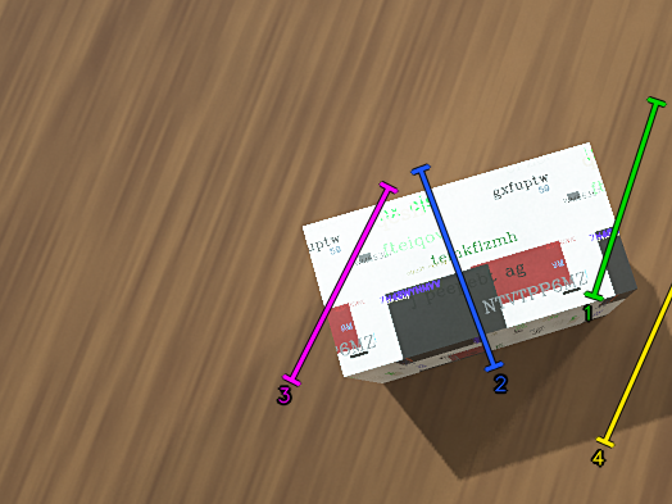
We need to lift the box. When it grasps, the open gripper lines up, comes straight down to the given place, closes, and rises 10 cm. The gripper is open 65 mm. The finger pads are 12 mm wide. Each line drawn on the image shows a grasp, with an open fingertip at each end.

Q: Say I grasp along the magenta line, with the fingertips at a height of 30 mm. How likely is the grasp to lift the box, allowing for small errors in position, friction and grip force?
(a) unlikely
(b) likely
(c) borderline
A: a
